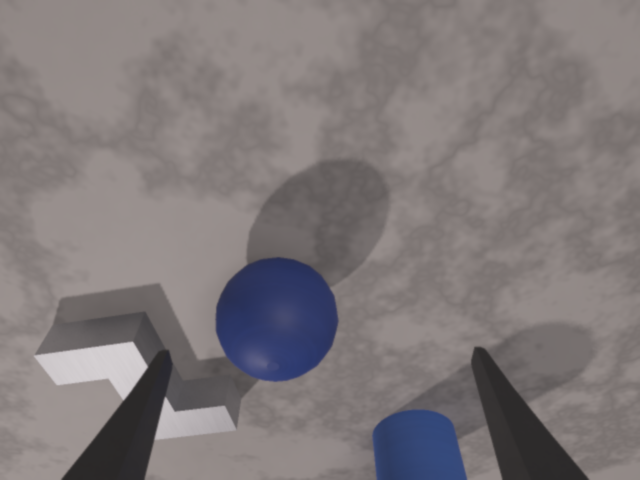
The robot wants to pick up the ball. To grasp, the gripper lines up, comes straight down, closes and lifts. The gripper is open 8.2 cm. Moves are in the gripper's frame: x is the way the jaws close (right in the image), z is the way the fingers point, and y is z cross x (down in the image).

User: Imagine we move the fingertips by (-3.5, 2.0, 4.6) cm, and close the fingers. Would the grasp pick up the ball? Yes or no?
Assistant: No
